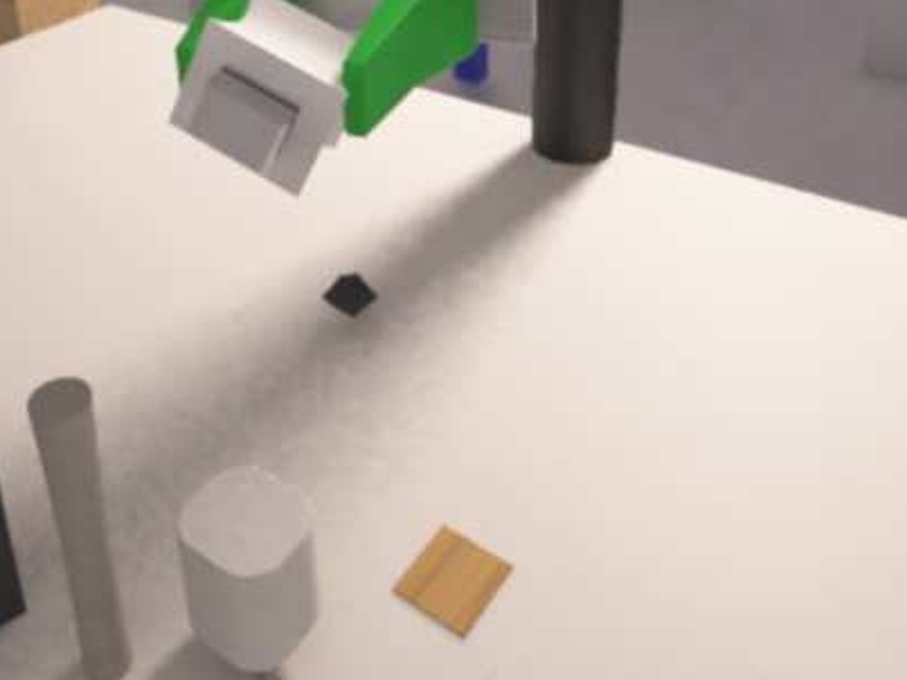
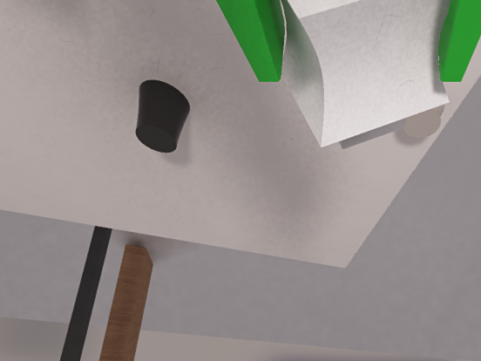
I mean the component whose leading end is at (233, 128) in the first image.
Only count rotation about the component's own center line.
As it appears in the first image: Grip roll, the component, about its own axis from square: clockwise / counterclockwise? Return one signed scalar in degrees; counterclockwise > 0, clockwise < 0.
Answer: -25
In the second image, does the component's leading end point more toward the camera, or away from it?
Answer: Away
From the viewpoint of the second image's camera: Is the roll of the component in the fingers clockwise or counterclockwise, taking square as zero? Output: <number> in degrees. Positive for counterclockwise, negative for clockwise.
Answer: +25
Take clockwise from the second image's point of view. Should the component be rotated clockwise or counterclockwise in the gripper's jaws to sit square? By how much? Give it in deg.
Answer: Clockwise, 25°
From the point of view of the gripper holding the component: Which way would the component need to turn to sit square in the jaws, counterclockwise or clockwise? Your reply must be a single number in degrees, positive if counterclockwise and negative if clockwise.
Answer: -25
